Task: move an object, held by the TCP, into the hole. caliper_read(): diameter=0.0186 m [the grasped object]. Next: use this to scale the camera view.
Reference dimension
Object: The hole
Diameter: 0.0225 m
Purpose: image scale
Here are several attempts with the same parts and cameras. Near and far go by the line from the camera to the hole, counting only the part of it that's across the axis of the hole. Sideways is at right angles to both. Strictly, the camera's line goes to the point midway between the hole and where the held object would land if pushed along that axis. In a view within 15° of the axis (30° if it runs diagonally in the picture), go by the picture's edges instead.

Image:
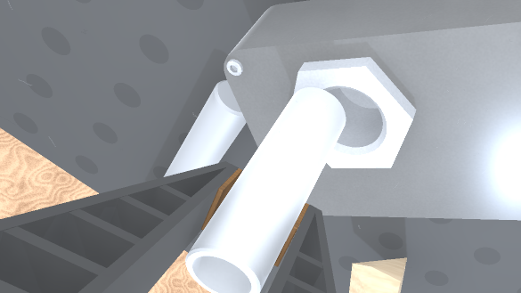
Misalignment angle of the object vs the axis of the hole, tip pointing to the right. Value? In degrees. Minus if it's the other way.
+1
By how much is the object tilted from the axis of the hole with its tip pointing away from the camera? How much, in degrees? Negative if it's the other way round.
+1
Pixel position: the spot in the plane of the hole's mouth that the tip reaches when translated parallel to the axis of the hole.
[319, 110]

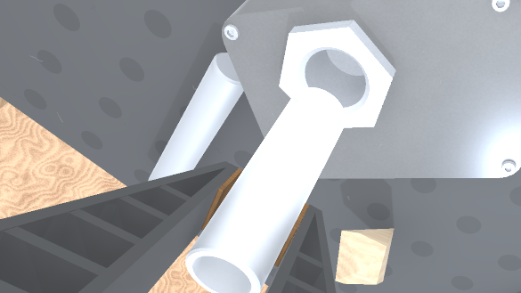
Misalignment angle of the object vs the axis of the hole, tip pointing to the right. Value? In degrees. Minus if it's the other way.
0
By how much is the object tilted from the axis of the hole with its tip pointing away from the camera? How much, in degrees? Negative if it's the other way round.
0
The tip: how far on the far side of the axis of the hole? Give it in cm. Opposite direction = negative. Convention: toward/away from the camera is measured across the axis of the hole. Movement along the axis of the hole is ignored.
-0.4
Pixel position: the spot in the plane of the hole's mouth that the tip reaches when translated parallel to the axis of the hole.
[340, 75]

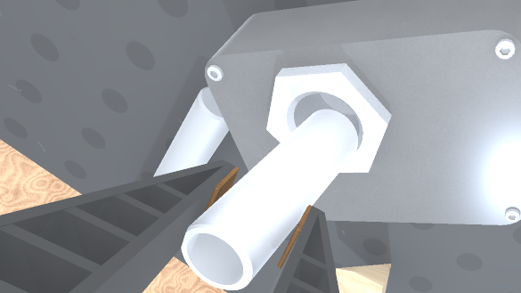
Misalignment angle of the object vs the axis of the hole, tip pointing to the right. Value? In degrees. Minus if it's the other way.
+9
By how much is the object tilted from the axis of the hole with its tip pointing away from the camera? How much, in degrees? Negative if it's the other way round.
+8
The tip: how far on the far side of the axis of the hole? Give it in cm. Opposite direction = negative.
0.0
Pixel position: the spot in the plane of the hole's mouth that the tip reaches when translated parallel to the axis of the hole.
[333, 132]

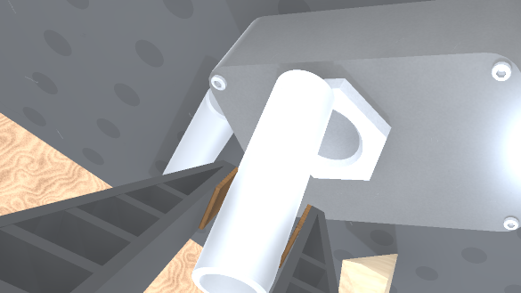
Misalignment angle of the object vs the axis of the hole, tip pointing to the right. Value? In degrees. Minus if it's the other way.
-7
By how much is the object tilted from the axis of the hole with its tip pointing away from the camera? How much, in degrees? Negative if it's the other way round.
-1
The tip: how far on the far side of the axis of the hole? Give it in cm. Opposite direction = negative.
-1.3
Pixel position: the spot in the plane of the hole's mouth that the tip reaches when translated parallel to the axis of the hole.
[306, 92]

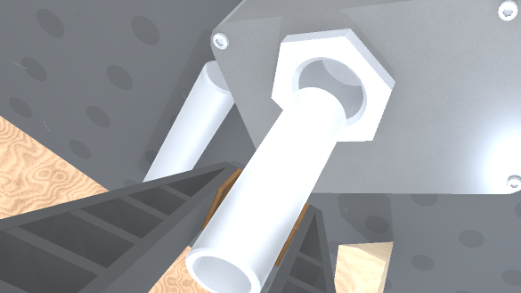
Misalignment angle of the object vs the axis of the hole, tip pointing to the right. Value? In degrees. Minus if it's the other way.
0
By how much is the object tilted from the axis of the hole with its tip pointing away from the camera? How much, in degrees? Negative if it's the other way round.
0
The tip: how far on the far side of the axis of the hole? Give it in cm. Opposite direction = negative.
0.0
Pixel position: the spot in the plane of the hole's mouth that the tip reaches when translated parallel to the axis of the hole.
[328, 94]
